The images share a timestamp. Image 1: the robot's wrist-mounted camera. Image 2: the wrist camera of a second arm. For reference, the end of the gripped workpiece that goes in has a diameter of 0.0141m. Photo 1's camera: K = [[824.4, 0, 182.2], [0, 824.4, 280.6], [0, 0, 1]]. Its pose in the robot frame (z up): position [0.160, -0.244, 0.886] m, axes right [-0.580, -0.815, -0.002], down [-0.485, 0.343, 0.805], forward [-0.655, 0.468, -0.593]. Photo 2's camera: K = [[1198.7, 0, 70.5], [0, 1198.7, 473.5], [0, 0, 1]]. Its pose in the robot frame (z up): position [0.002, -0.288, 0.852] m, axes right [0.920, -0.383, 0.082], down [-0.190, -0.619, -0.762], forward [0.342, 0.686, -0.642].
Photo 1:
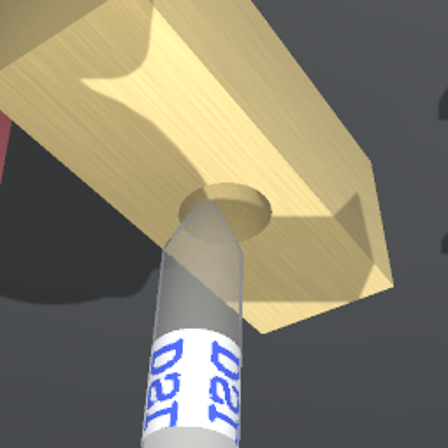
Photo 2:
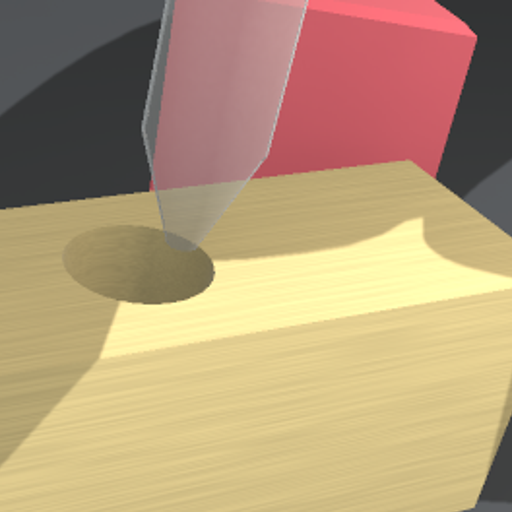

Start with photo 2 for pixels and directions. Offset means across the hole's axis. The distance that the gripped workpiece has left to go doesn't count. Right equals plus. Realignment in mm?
-4.6 mm
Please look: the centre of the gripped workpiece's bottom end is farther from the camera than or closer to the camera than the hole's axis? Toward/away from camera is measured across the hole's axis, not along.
farther
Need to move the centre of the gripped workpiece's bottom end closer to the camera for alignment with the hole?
yes
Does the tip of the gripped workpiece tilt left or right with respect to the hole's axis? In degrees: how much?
3° left
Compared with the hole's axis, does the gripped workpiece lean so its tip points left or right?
left
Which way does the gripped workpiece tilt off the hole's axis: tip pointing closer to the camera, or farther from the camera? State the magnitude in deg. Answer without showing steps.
3° closer
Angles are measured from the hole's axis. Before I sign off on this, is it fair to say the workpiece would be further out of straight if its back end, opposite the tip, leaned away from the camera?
Yes
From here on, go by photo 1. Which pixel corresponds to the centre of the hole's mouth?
[225, 214]
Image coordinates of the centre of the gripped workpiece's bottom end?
[206, 205]
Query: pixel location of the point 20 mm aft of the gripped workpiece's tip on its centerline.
[200, 290]
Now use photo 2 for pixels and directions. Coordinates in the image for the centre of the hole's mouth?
[138, 262]
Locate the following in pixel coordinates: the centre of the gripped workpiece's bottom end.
[181, 244]
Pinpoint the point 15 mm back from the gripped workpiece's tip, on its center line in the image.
[209, 118]
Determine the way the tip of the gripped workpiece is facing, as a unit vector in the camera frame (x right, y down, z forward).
[-0.15, 0.79, 0.60]
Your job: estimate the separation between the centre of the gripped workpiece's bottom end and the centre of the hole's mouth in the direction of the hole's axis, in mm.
1.3
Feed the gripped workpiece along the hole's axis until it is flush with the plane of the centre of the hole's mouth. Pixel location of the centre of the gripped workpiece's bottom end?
[179, 254]
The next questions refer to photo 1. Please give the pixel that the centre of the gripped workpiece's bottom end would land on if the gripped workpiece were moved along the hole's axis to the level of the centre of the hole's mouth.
[206, 199]
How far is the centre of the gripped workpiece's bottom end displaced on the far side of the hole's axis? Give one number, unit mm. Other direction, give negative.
-4.4
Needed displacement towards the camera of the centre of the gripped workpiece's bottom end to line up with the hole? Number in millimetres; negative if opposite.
-4.4
